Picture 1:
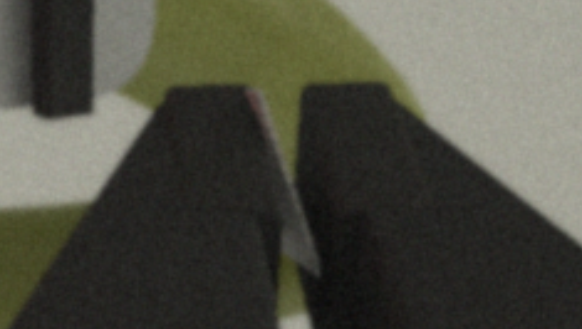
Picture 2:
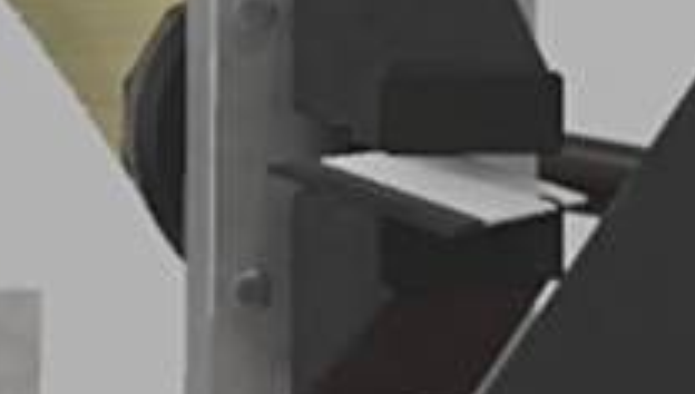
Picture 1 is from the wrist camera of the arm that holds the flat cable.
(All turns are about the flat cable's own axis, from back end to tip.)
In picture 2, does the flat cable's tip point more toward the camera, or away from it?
Toward
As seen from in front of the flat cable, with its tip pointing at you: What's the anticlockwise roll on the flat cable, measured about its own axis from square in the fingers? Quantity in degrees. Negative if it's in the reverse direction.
-18
